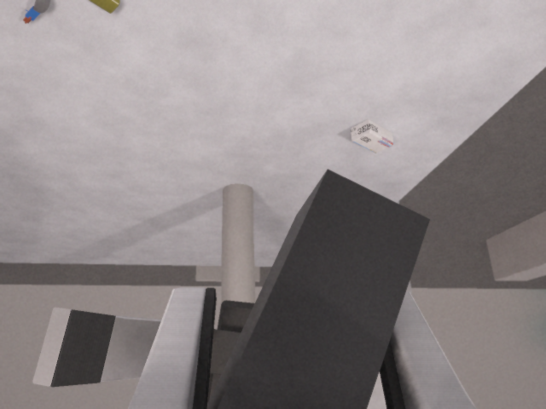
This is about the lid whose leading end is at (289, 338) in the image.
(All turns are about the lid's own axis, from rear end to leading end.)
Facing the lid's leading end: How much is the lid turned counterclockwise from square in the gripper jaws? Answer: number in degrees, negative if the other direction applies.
25
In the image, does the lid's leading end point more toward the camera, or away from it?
away
